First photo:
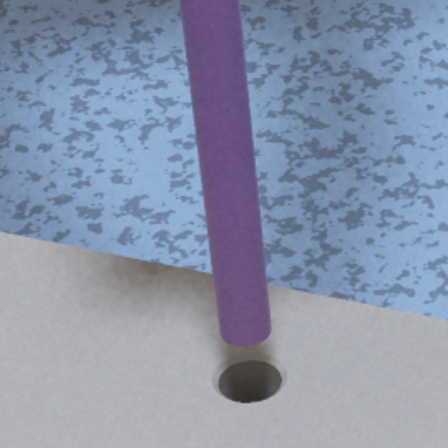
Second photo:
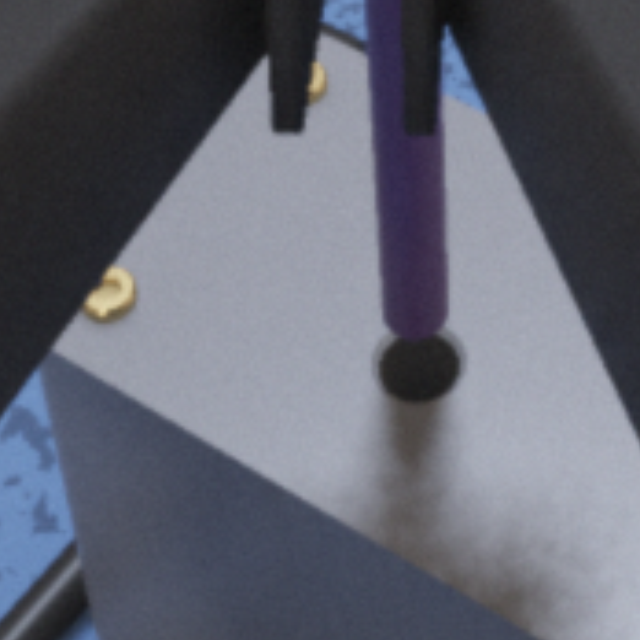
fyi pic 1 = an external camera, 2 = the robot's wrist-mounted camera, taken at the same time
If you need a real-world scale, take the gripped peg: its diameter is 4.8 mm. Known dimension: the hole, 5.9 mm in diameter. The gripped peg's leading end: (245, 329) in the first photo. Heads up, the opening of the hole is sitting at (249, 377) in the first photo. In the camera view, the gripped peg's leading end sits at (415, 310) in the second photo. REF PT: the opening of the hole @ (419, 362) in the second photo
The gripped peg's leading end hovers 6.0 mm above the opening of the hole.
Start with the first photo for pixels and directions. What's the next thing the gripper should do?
It's lined up and straight, so guide it straight in.
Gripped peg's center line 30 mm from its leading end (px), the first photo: (215, 51)
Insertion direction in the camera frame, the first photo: [0.04, 0.74, 0.68]
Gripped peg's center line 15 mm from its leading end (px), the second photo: (409, 176)
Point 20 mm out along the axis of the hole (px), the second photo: (410, 188)
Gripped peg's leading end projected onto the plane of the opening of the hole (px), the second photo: (418, 360)
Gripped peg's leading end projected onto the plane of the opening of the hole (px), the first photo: (250, 378)
